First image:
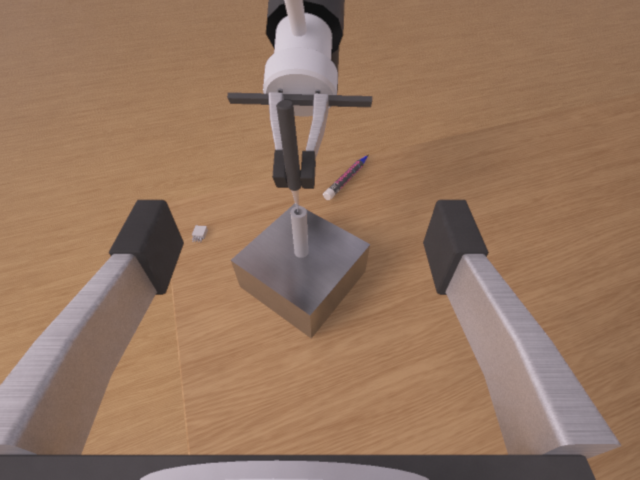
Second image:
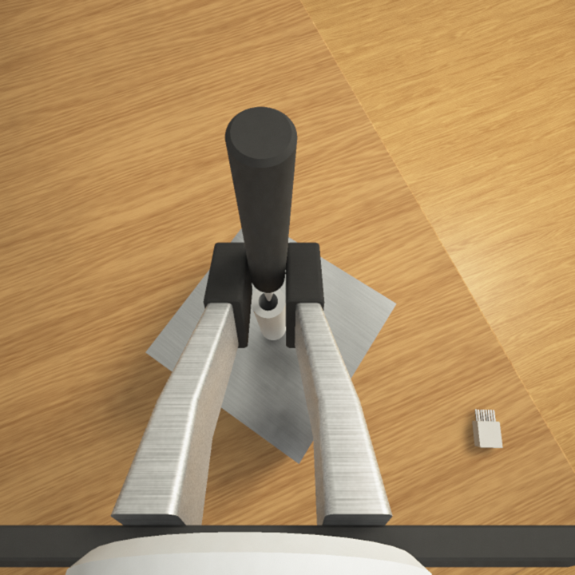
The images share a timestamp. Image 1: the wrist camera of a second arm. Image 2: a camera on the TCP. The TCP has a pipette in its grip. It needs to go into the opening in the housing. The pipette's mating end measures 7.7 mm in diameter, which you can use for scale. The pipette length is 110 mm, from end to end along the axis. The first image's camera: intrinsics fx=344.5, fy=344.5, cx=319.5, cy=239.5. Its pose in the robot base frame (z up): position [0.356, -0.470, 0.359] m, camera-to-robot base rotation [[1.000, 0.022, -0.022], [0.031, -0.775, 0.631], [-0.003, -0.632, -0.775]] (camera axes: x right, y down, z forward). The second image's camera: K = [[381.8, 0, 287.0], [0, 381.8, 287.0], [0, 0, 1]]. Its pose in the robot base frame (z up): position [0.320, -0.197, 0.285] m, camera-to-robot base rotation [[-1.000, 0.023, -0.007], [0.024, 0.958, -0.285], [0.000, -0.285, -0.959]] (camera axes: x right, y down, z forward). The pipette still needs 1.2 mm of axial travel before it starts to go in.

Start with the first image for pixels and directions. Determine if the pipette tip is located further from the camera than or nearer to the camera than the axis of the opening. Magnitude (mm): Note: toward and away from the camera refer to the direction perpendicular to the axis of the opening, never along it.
Nearer, 0.5 mm
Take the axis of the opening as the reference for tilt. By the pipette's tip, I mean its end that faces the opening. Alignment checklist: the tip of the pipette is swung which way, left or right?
right
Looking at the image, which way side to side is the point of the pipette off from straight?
Right
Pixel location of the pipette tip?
[298, 211]
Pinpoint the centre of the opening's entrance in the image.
[298, 211]
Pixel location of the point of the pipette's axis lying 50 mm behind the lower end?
[292, 170]
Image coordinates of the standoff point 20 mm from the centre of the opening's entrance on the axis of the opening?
[297, 196]
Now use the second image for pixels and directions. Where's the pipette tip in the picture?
[269, 299]
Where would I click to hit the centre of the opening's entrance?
[268, 301]
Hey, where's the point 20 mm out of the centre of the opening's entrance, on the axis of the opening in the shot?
[265, 288]
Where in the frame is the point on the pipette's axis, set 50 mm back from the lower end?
[267, 259]
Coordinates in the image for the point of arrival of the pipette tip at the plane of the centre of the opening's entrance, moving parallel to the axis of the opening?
[269, 300]
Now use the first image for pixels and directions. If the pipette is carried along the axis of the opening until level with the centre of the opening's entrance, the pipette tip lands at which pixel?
[298, 212]
